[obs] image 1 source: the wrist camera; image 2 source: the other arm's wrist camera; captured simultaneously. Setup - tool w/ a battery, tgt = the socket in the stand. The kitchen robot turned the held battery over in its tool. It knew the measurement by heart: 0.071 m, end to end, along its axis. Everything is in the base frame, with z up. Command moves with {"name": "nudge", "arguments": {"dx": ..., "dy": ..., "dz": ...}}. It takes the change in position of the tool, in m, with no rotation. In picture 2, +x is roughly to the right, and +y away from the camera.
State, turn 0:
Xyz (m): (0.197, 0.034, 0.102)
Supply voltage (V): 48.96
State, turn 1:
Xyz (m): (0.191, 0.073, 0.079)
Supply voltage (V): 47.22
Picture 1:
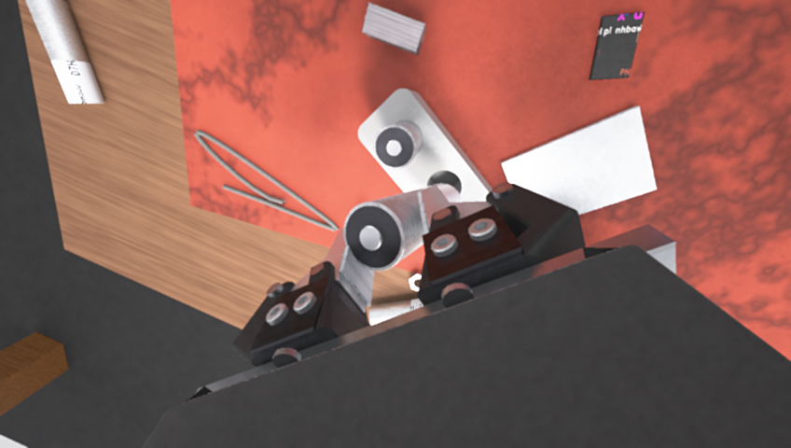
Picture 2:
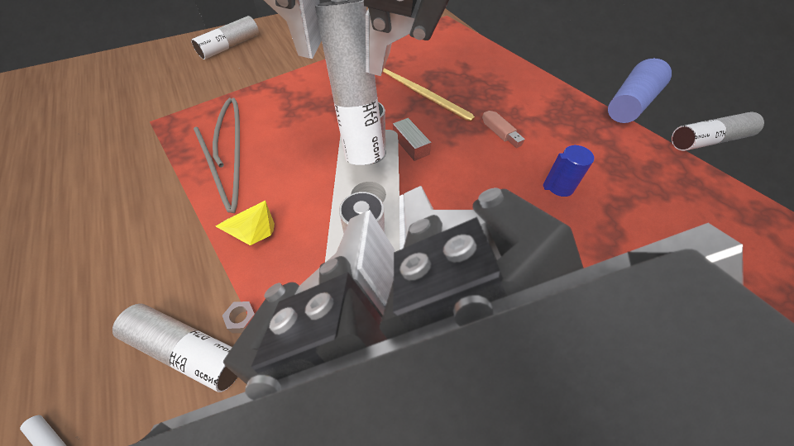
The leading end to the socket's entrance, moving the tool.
{"name": "nudge", "arguments": {"dx": 0.000, "dy": 0.000, "dz": -0.032}}
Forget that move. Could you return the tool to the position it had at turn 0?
{"name": "nudge", "arguments": {"dx": 0.006, "dy": -0.039, "dz": 0.023}}
